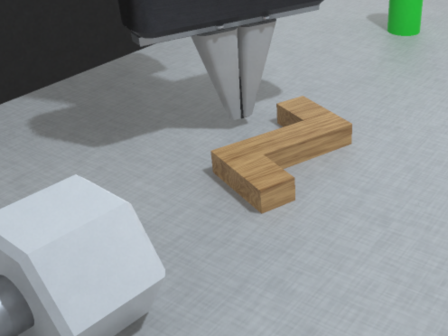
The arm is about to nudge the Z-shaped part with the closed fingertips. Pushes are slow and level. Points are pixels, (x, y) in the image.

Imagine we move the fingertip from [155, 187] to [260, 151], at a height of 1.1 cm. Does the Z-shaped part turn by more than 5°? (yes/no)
no
